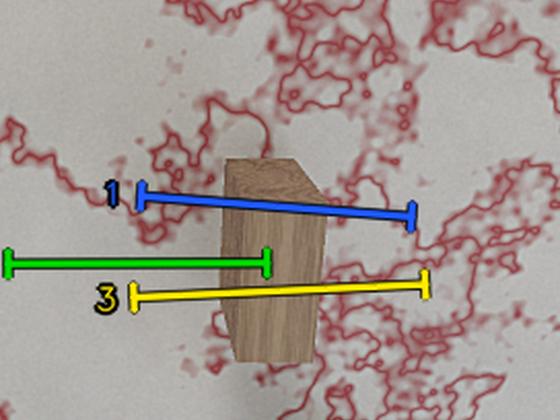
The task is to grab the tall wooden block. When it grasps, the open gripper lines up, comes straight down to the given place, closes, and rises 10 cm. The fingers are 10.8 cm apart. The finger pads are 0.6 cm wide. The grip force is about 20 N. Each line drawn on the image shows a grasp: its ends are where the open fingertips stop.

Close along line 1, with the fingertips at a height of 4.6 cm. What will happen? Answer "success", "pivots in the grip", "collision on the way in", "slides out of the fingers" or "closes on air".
success
